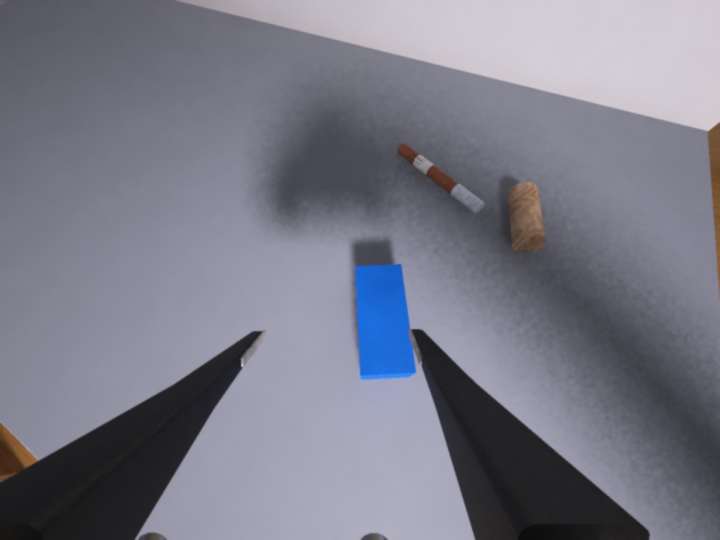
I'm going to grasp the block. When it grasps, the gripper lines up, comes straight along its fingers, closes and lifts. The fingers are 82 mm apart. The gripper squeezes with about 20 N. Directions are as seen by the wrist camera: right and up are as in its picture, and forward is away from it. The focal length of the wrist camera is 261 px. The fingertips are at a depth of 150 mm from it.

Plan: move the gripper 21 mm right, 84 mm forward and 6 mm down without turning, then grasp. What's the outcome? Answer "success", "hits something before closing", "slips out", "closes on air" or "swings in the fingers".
success

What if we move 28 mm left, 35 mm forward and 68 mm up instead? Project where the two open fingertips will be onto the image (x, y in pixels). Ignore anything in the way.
(244, 225) and (360, 223)

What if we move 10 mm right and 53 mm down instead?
(282, 426) and (425, 425)

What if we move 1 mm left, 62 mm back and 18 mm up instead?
(197, 326) and (440, 323)

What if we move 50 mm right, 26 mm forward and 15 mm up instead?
(353, 302) and (476, 301)

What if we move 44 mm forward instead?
(287, 319) and (397, 317)

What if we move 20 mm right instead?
(300, 333) and (443, 332)

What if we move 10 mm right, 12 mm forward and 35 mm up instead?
(289, 272) and (421, 270)

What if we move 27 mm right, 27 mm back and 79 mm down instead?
(303, 514) and (478, 514)
